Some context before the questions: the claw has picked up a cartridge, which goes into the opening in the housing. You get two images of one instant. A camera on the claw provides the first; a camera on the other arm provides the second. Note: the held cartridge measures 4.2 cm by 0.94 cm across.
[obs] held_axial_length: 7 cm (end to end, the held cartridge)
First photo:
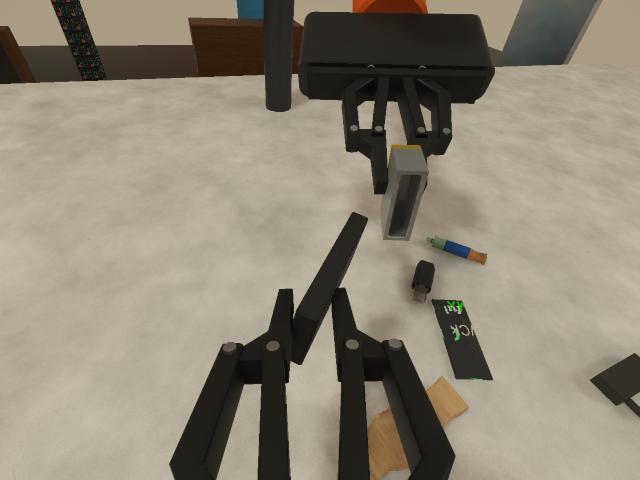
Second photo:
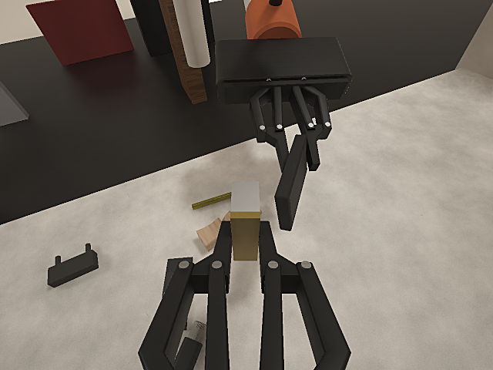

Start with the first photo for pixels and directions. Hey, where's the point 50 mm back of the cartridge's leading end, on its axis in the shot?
(316, 306)
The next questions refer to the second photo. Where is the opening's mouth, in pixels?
(245, 207)
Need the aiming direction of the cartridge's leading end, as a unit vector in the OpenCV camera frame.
[-0.33, 0.73, -0.60]
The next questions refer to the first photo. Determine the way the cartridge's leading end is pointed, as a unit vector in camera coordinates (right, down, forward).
[0.38, -0.61, 0.70]
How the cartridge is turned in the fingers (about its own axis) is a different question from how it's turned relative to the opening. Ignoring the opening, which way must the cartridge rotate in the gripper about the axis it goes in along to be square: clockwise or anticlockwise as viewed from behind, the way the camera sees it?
anticlockwise
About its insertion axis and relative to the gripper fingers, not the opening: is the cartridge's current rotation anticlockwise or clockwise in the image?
clockwise
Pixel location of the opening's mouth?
(403, 209)
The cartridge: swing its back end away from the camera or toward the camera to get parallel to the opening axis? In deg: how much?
away, 8 degrees
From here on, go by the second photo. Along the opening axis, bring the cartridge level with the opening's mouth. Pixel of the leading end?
(284, 223)
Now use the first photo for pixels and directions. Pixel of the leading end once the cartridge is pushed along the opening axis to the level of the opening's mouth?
(350, 232)
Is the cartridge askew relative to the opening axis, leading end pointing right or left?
right
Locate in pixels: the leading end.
(350, 240)
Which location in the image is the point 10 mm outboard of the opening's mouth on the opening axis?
(406, 221)
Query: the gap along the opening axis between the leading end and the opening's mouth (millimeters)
7.0 mm
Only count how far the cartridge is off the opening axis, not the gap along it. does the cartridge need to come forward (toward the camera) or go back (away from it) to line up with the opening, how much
forward, 13.4 mm
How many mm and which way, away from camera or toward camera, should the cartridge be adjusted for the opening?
13.4 mm toward the camera.
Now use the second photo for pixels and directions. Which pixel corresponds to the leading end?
(283, 215)
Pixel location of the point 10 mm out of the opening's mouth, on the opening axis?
(245, 195)
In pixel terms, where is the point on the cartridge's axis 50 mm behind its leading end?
(297, 168)
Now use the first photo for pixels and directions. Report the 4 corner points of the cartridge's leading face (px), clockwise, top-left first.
(353, 212), (367, 217), (347, 265), (336, 260)
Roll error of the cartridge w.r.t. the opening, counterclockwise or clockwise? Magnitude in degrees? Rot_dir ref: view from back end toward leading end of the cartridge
clockwise, 11 degrees
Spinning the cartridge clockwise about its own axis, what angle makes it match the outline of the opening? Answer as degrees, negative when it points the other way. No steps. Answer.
-11
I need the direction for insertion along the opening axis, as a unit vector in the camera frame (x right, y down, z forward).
[0.06, -0.71, 0.71]
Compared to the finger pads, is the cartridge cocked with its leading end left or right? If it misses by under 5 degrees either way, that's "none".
right
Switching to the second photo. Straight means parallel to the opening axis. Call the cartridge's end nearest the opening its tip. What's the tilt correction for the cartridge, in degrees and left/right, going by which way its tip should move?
19° right
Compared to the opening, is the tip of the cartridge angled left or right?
Left.
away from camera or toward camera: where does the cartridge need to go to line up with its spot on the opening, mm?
toward camera, 21.7 mm
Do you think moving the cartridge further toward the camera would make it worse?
No
